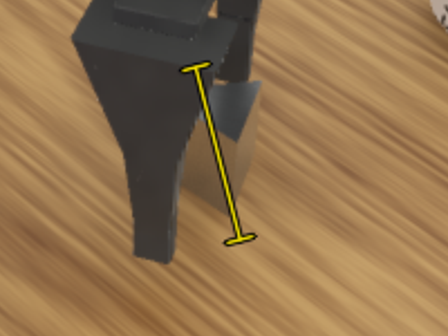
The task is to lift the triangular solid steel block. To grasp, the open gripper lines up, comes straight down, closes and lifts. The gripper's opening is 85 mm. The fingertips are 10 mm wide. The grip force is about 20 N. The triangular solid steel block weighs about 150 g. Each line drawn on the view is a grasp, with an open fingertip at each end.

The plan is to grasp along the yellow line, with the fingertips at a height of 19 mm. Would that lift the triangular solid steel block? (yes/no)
yes
